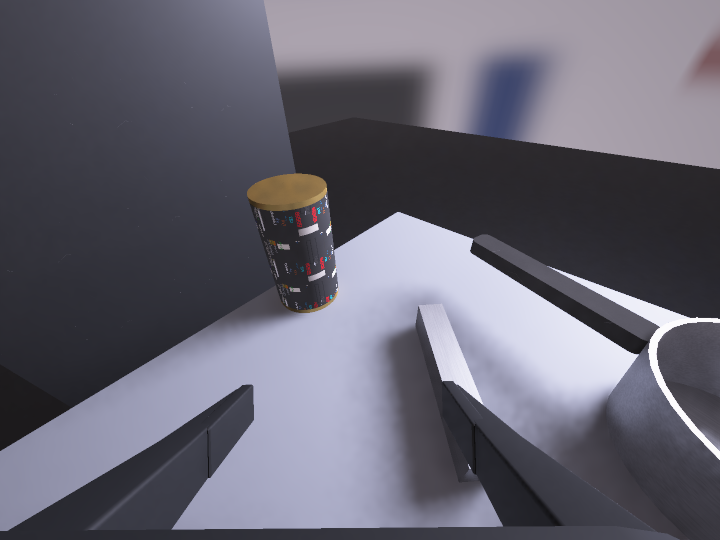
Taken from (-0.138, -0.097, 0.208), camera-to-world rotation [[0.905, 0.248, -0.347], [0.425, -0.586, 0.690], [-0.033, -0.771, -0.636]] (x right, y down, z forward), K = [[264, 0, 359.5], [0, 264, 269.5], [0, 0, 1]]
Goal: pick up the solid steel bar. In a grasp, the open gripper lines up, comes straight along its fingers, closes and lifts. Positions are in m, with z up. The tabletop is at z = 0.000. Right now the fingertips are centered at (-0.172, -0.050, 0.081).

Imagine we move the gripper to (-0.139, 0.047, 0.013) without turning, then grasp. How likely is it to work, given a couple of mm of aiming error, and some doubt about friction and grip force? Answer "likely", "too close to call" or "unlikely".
likely
